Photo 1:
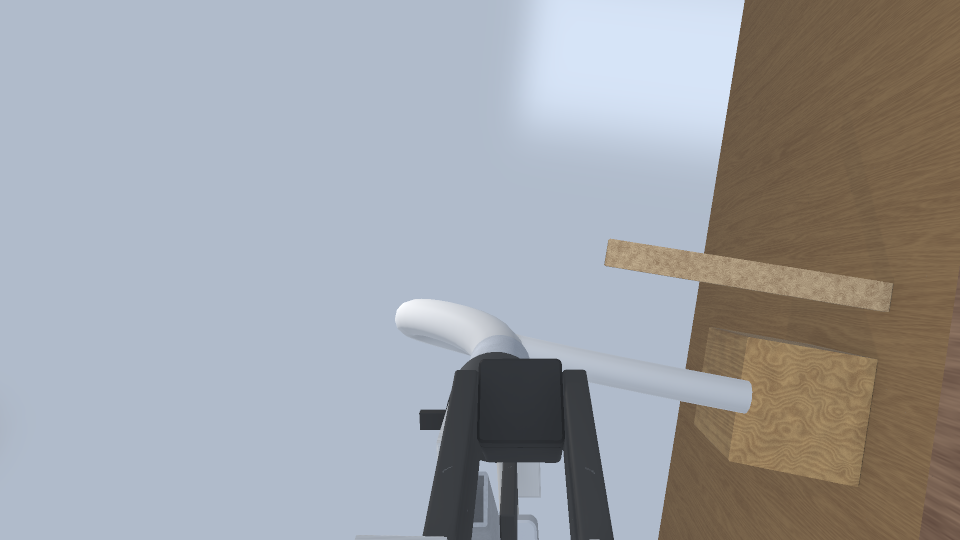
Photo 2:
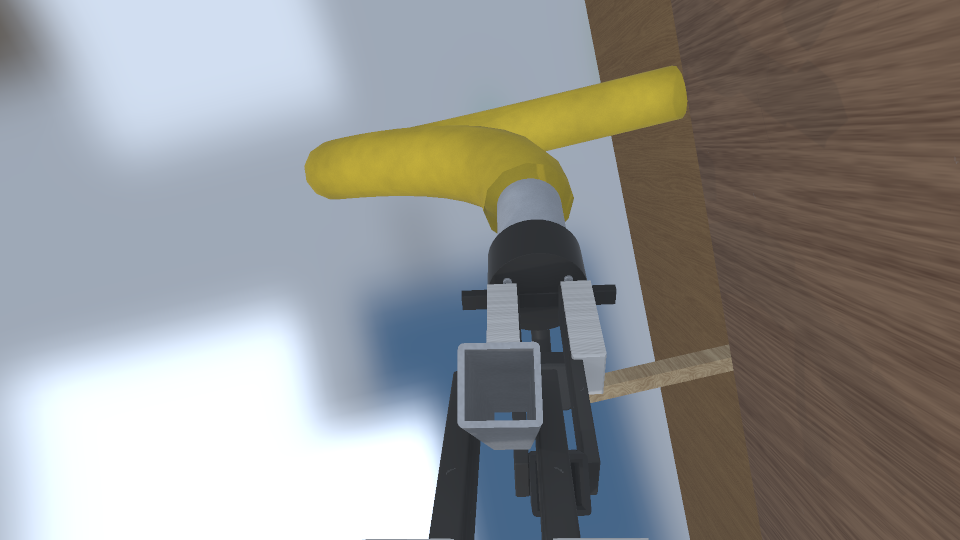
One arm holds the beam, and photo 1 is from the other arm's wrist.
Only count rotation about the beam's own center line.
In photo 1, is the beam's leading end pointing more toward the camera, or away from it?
Toward
